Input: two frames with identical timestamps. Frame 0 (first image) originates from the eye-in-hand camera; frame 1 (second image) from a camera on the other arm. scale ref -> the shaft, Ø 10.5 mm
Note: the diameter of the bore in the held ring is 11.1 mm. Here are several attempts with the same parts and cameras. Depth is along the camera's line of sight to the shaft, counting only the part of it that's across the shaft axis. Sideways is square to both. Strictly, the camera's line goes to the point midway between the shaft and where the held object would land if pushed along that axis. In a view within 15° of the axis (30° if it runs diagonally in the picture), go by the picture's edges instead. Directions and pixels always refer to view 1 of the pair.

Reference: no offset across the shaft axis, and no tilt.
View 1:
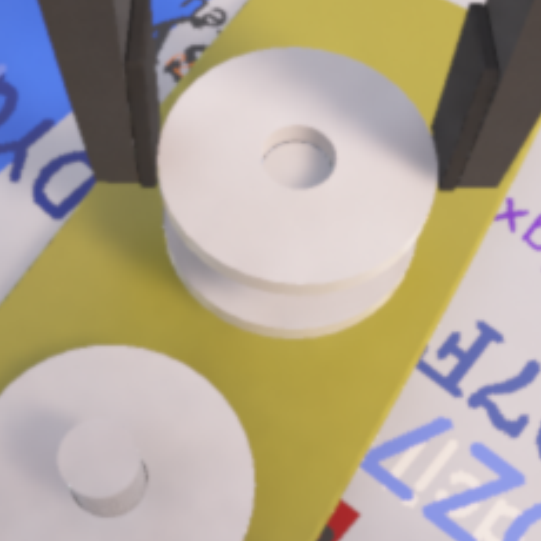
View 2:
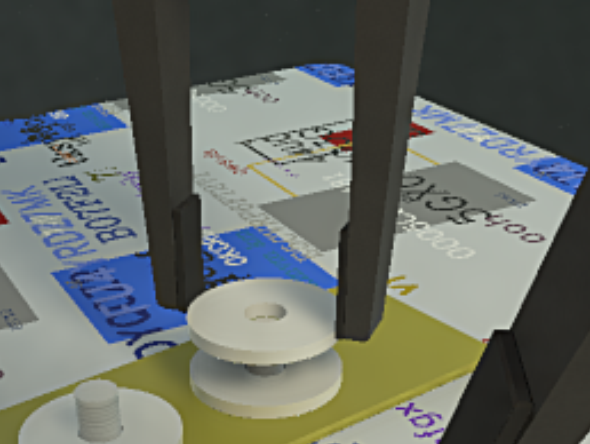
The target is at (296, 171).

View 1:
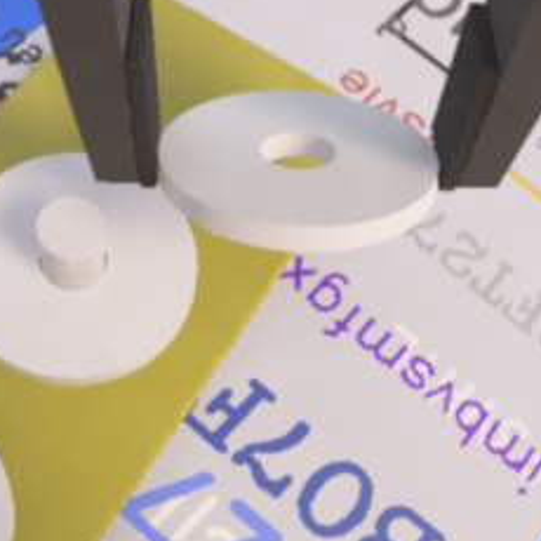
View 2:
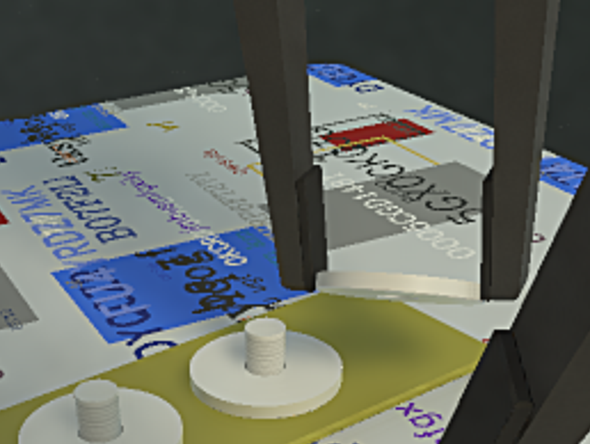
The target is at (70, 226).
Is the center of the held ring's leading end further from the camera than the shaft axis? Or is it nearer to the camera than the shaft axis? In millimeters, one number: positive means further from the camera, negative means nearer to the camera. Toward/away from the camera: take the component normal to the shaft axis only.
+8
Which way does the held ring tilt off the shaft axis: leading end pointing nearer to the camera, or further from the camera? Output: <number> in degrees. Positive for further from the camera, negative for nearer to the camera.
-29

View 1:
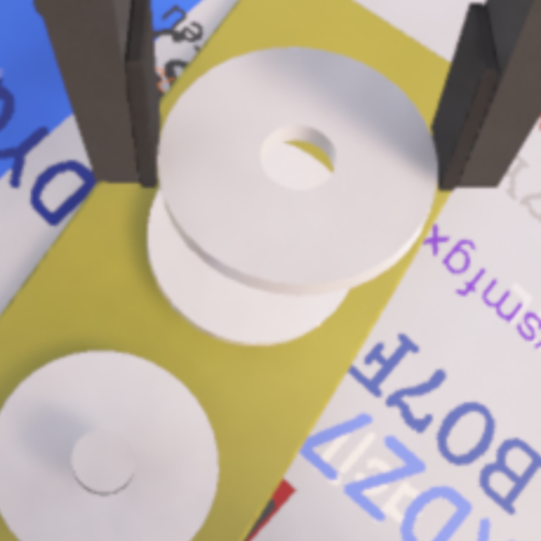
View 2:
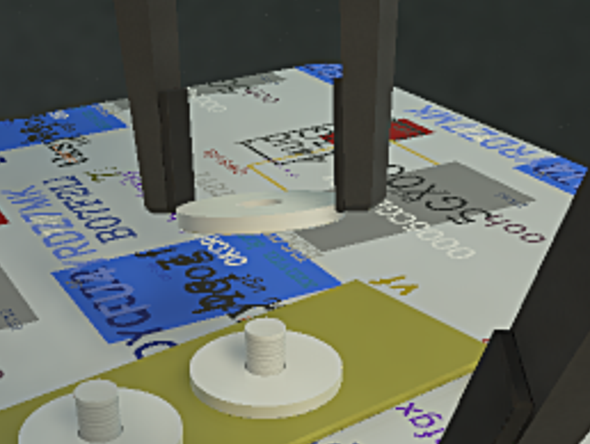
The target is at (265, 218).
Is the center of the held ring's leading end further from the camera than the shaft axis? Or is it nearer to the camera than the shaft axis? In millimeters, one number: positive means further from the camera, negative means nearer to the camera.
-2
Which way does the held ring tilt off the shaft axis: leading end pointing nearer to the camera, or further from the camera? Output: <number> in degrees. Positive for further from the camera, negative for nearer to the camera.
-7

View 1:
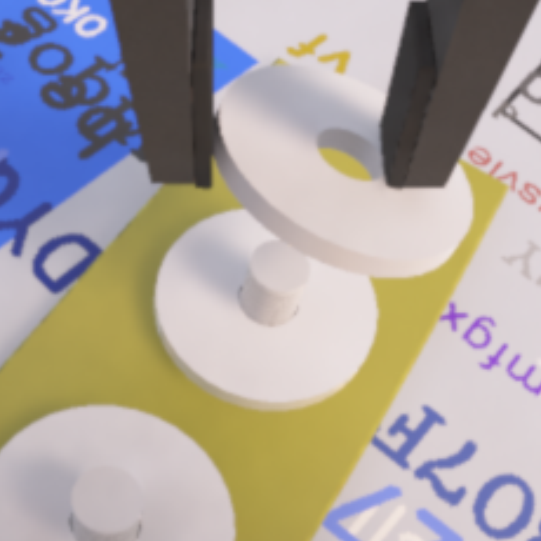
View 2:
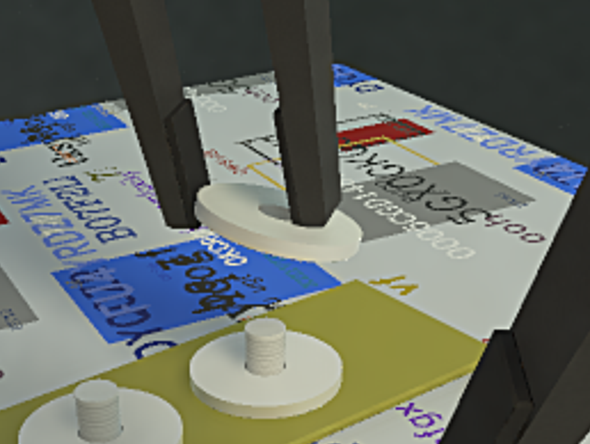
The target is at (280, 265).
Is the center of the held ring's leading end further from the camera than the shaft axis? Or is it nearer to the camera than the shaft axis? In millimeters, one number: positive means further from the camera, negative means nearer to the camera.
0
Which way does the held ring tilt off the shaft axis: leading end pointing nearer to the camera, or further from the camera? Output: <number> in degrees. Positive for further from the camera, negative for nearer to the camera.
-13

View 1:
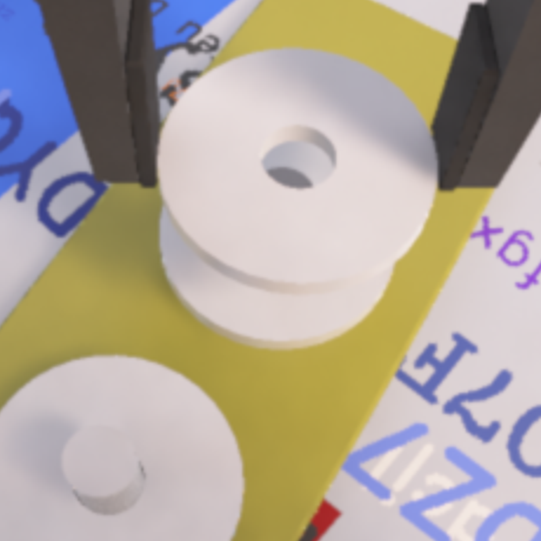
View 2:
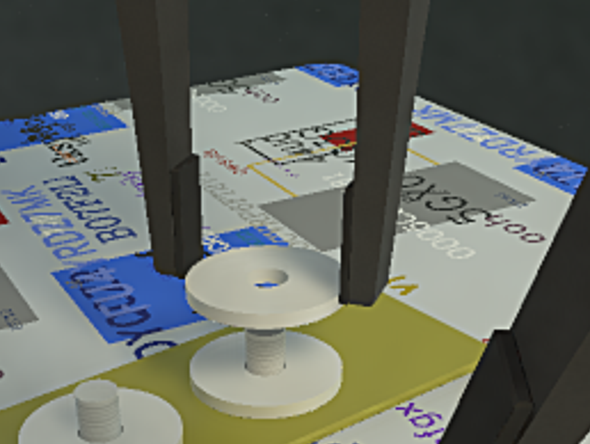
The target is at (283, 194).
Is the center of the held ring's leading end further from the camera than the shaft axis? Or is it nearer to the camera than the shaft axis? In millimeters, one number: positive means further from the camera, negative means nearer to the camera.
-2
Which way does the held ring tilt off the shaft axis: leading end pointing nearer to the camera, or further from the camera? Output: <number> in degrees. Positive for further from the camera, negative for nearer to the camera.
-1
